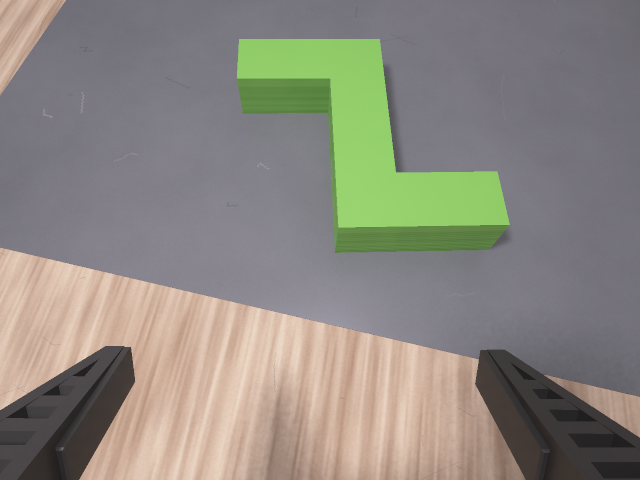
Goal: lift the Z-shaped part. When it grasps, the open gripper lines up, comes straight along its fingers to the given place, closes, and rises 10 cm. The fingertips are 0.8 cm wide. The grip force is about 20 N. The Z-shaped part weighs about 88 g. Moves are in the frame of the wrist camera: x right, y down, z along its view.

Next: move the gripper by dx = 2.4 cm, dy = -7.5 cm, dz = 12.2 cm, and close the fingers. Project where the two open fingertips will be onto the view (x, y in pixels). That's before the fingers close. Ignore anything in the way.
[292, 127] and [441, 130]

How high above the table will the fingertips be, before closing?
0.8 cm

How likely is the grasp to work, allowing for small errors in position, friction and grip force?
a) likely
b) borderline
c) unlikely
a
